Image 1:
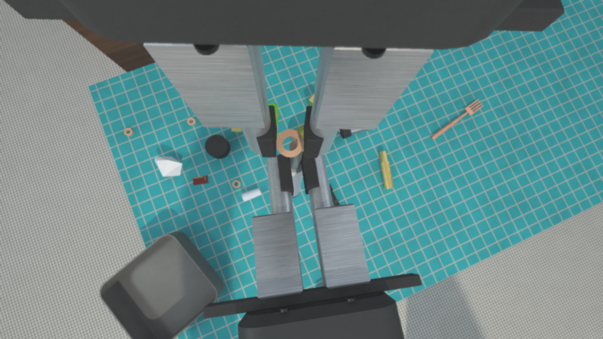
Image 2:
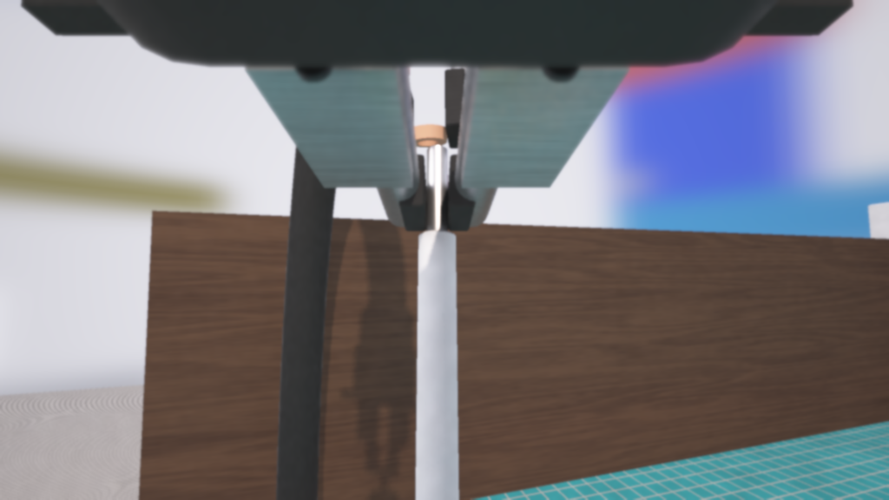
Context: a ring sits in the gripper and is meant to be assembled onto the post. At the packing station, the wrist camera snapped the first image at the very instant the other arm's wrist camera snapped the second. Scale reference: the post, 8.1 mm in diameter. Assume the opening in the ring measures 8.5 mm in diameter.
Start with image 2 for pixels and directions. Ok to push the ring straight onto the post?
Not yet. Swing the ring's tail end 3° right and 17° away from the camera, pivoting on its leading end. Move the ring 3.5 mm right. Then push it straight on.
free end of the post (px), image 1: (296, 146)
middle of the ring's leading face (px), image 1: (290, 144)
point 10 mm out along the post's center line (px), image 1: (296, 139)
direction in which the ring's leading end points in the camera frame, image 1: [-0.02, -0.01, 1.00]
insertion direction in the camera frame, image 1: [-0.03, 0.28, 0.96]
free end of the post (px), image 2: (437, 150)
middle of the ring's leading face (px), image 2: (428, 143)
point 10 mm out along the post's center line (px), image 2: (437, 127)
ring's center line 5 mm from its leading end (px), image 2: (427, 130)
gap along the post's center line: 3.4 mm
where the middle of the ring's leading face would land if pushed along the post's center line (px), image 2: (428, 151)
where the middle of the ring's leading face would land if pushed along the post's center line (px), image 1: (290, 146)

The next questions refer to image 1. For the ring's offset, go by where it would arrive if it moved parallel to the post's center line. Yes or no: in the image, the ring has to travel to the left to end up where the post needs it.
No
